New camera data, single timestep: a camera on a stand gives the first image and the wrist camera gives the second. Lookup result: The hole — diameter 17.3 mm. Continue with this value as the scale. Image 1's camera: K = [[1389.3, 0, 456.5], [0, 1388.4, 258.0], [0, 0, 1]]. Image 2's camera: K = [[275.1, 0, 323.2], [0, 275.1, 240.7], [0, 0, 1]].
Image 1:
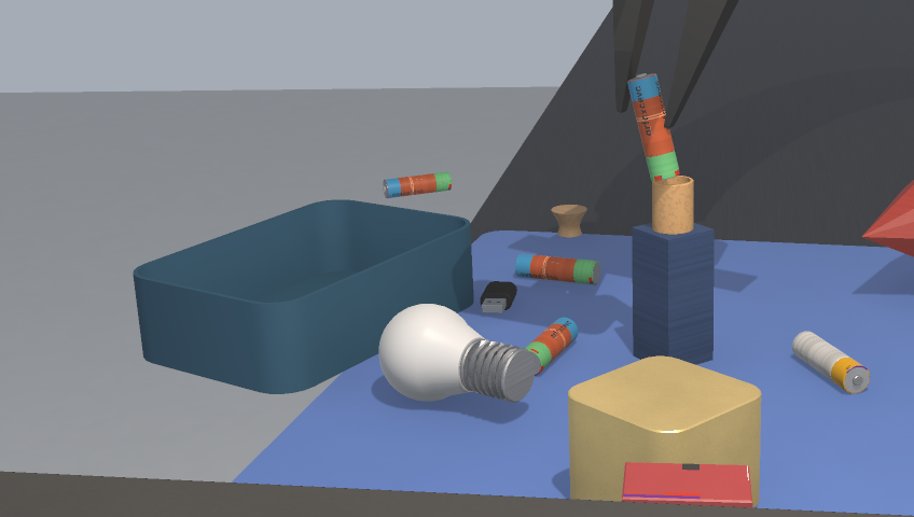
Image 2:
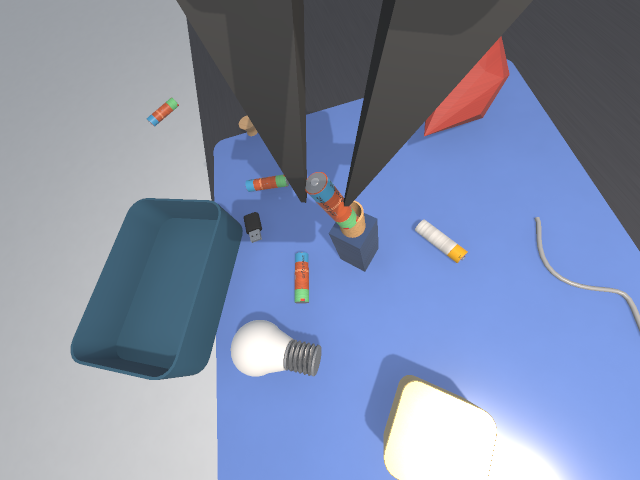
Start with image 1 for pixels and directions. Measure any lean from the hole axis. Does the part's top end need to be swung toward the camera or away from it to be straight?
The top end needs to be swung toward the camera.

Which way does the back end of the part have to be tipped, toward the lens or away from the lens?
Toward the lens

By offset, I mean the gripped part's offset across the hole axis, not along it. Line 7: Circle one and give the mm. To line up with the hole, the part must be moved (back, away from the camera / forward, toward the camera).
Back, away from the camera, 7.2 mm

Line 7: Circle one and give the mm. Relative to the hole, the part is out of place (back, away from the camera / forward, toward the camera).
Forward, toward the camera, 7.2 mm

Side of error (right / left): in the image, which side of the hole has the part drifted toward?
Left

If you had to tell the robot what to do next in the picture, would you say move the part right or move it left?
I'd say move it right.

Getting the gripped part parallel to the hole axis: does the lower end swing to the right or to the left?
Left
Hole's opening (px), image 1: [672, 180]
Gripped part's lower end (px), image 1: [665, 177]
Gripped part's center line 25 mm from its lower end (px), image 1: [653, 127]
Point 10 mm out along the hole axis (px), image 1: [672, 160]
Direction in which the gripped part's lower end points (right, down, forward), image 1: [0.26, 0.95, 0.17]
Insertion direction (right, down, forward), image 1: [0.05, 0.95, 0.30]
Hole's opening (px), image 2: [349, 211]
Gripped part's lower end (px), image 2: [348, 220]
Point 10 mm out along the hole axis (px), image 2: [347, 205]
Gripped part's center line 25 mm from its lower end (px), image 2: [333, 203]
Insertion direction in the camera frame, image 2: [0.20, 0.36, 0.91]
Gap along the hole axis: 3.3 mm
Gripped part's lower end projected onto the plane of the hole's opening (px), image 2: [348, 222]
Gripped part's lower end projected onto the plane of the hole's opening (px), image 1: [665, 183]
